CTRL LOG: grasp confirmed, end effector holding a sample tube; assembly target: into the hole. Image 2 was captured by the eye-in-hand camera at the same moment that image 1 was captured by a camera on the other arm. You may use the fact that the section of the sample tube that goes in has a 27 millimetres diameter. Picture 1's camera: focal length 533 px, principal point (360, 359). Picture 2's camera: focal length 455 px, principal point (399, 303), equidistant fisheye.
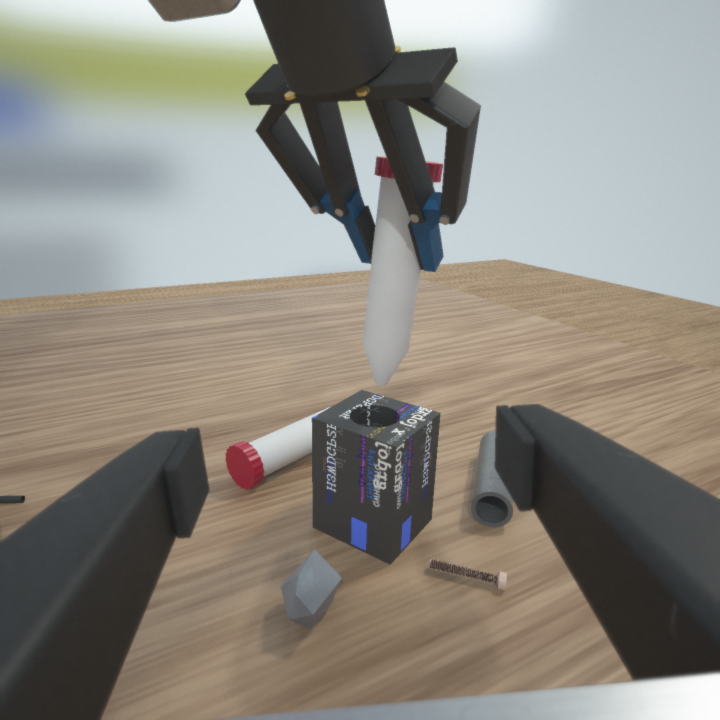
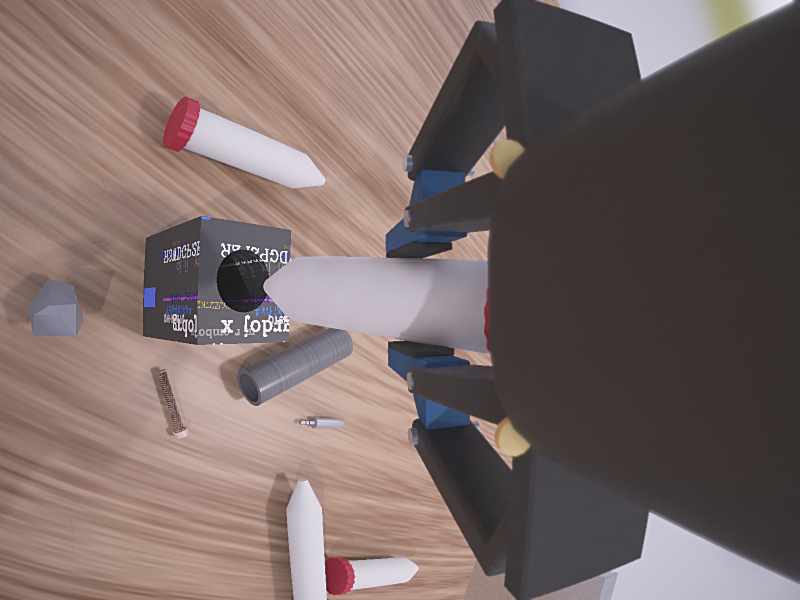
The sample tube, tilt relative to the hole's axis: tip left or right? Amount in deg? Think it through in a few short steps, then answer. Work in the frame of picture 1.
Tip at (380, 383)
50 mm back along its center line: (391, 302)
If it were straight, that would be at (384, 300)
The difference has a component of 7.2 px right
At about 1.8 px/mm, that's 7.2 / 1.8 = 4.0 mm
Its rear end leans asin(4.0 / 50) = 5° that way, so its tip points left
So: left, 5°
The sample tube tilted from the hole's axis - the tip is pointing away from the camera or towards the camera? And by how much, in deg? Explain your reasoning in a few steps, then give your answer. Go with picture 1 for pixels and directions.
If it were straight, the sample tube would be seen about 68° from end-on
It's seen about 65° from end-on
Its rear end leans 68 - 65 = 3° towards the camera, so its tip points away from the camera
So: away, 3°
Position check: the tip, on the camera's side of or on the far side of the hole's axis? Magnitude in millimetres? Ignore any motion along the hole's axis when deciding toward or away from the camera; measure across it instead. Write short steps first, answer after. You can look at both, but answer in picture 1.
Picture 1: tip at (380, 383), hole at (374, 415)
Picture 2: tip at (269, 286), hole at (243, 280)
Let g be the gap along the axis, d the offset away from picture 1's camera, and s the offset to the right in picture 1
s ≈ 3.1 mm
In picture 1 it looks 19.1 mm out along the axis: 0.9 g + 0.44 d = 19.1
In picture 2 it looks 11.4 mm out along the axis: 0.52 g + 0.78 d + 0.35 s = 11.4
Solving: g = 21.9 mm, d = -1.4 mm
So: camera's side, 1.4 mm
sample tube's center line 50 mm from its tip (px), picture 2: (347, 293)
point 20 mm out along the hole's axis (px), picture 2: (266, 278)
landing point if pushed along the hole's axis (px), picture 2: (244, 287)
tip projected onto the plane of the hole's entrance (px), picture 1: (379, 417)
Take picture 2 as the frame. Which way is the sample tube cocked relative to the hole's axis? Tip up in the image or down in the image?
up
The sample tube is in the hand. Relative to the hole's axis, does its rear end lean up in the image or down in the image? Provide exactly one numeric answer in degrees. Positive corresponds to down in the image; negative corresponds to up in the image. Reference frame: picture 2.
+5
